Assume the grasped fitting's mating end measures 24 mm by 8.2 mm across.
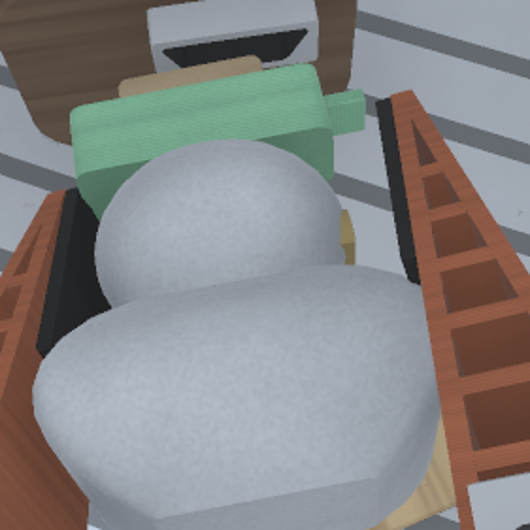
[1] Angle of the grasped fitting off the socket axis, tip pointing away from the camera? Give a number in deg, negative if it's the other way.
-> 8
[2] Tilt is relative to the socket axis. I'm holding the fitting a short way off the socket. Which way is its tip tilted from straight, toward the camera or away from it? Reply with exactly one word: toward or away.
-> away
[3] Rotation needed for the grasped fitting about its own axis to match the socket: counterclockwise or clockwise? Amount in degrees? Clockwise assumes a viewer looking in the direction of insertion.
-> Clockwise, 2°
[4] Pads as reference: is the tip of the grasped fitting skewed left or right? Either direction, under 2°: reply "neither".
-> Left
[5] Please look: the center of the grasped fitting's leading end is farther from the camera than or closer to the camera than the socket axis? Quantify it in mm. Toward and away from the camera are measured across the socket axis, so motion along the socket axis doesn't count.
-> Farther, 2.6 mm
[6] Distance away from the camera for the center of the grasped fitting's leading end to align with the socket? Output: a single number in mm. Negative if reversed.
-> -2.6
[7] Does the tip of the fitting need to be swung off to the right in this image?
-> Yes.
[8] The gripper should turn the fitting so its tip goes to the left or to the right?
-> So the tip goes to the right.
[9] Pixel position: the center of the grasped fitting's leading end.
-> (191, 82)
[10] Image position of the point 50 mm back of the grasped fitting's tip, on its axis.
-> (239, 345)
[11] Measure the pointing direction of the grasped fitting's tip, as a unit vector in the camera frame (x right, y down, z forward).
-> [-0.16, -0.84, 0.51]
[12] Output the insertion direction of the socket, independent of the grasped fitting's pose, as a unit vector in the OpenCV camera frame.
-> [-0.14, -0.92, 0.38]
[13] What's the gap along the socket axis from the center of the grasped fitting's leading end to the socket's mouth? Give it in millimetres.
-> 2.7 mm
